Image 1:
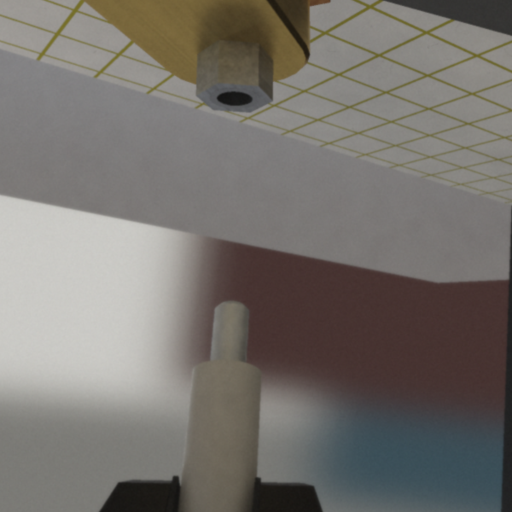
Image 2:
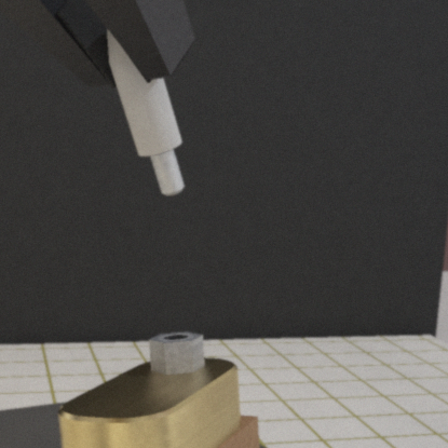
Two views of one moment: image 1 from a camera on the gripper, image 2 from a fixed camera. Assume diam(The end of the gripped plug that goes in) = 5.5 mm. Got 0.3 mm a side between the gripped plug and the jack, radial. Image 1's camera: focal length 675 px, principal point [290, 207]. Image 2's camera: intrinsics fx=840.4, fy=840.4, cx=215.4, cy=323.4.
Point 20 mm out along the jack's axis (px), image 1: [232, 213]
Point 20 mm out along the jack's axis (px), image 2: [170, 254]
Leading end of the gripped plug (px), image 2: [173, 192]
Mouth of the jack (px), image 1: [234, 98]
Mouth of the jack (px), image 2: [175, 337]
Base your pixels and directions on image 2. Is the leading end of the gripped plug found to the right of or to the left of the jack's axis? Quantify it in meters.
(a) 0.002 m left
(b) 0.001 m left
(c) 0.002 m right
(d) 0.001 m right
c
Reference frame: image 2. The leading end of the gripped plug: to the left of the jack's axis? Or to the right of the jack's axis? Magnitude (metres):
0.002 m right
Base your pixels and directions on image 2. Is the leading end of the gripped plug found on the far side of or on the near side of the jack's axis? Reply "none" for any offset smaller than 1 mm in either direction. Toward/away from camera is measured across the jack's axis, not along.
Far side
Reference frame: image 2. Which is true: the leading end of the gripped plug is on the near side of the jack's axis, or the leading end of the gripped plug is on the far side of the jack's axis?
Far side
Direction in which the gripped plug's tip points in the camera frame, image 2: [0.26, 0.86, 0.43]
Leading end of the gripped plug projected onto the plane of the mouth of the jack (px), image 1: [236, 105]
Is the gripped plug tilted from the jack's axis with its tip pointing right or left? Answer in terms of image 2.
Right
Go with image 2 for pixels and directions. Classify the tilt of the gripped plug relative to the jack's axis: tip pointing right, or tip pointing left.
Right
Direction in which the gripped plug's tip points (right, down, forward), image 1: [0.02, -0.83, 0.56]
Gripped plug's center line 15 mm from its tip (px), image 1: [225, 398]
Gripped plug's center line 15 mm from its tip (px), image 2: [155, 131]
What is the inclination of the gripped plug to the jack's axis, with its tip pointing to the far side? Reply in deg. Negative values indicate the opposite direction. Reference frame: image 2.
15
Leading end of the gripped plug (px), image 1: [232, 306]
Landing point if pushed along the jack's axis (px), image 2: [183, 335]
